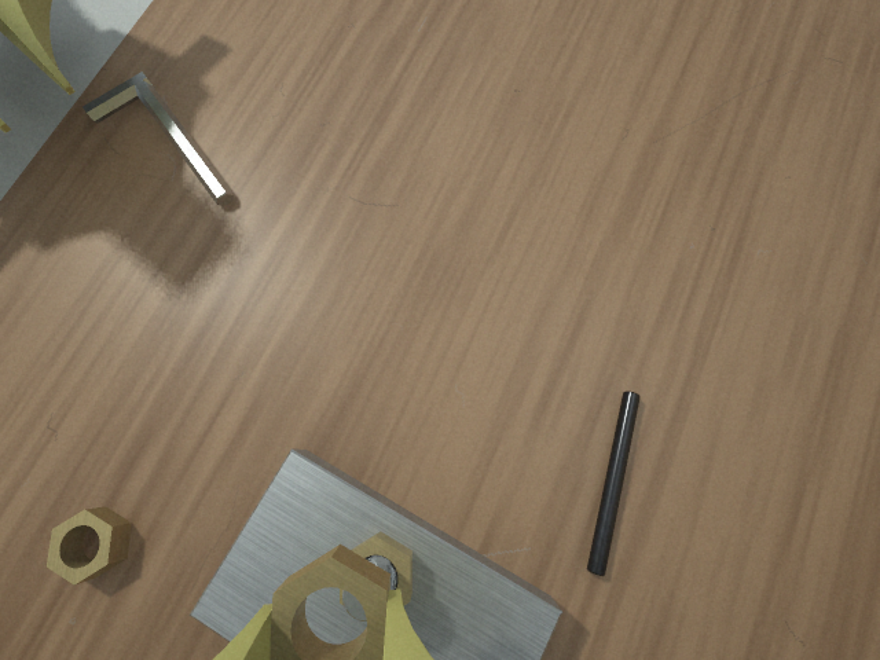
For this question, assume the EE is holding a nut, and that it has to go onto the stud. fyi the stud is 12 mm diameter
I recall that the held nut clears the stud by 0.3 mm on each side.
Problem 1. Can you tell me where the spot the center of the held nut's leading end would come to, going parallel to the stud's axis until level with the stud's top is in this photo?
(364, 571)
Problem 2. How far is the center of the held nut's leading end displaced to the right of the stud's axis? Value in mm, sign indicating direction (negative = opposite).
-0.6
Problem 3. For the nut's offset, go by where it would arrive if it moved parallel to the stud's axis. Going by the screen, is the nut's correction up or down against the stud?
The correction is down on the screen.
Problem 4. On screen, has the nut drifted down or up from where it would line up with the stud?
Up
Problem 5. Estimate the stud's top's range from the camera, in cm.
13.6 cm
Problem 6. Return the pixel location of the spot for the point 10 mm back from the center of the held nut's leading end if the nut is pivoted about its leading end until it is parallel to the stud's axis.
(326, 624)
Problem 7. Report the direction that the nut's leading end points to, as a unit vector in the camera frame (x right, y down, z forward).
[-0.04, 0.20, 0.98]
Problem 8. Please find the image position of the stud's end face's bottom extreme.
(365, 621)
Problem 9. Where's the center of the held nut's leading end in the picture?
(339, 606)
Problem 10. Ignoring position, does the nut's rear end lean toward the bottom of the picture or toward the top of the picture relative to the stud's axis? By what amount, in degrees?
3 deg down
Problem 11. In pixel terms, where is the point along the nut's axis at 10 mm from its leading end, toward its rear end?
(329, 627)
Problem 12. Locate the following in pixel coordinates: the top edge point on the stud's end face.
(366, 569)
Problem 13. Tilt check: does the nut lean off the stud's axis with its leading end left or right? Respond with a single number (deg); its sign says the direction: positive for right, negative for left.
-3
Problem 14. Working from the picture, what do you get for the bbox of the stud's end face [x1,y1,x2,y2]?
[342, 569, 389, 621]
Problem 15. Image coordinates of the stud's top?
(365, 595)
